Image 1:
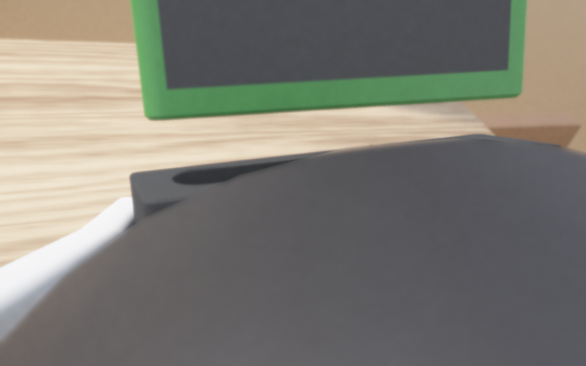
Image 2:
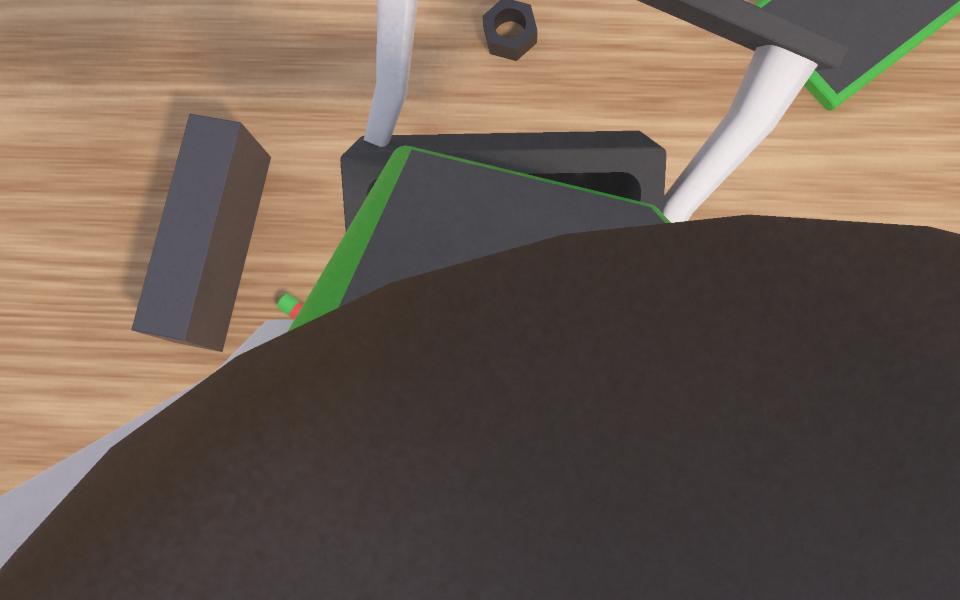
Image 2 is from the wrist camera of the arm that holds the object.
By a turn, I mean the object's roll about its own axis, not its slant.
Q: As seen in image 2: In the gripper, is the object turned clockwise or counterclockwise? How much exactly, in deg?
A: Clockwise, 15°

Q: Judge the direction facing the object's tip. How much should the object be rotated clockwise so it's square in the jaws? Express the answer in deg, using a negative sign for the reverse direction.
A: 15

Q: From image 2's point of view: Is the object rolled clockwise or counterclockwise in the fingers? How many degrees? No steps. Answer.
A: Clockwise, 15°
